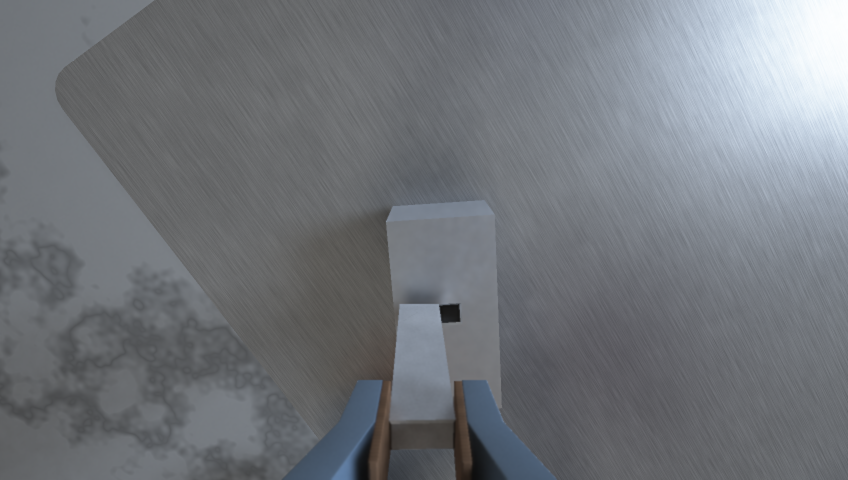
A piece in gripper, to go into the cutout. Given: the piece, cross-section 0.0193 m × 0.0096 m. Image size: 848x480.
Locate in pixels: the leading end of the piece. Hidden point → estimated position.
(419, 312)
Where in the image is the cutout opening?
(441, 315)
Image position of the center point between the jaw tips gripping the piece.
(422, 411)
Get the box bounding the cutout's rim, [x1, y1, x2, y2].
[421, 304, 460, 325]
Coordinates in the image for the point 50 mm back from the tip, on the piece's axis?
(420, 356)
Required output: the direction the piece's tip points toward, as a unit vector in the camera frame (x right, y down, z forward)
[-0.03, -0.21, 0.98]
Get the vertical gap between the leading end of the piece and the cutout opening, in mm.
8.6 mm
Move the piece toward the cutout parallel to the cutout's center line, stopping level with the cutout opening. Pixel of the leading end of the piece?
(419, 306)
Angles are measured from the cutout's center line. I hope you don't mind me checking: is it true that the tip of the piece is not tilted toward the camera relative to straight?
Yes
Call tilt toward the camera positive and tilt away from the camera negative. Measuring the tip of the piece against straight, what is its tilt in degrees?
-2°
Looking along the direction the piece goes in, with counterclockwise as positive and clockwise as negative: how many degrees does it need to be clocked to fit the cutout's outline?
4°
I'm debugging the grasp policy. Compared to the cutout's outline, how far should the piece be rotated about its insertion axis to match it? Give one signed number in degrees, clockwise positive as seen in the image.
-4°
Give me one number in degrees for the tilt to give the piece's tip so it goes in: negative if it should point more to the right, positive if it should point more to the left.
-2°
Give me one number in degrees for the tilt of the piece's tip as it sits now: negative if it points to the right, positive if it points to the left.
+2°
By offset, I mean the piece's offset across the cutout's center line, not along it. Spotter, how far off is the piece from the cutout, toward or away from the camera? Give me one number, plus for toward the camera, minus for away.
+4.8 mm
